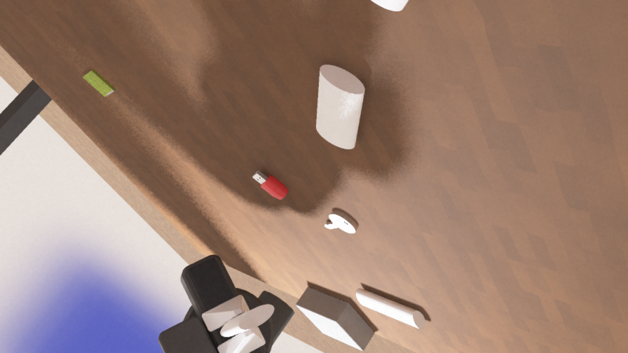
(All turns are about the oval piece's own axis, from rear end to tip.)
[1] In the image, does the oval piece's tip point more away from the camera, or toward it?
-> Toward

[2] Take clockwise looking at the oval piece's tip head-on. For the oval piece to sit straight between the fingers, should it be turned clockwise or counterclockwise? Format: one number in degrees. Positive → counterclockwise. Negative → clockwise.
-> -3
